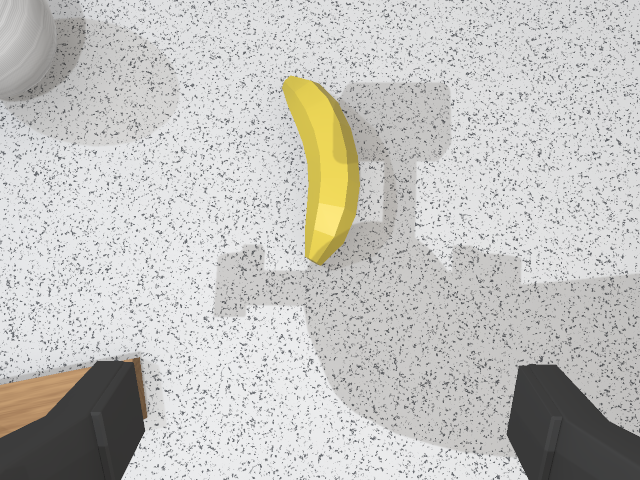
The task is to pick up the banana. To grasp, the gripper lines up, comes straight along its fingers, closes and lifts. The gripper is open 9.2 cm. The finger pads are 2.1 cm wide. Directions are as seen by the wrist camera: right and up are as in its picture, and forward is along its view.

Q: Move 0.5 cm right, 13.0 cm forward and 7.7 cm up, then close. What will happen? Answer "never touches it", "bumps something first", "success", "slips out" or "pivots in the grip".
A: success
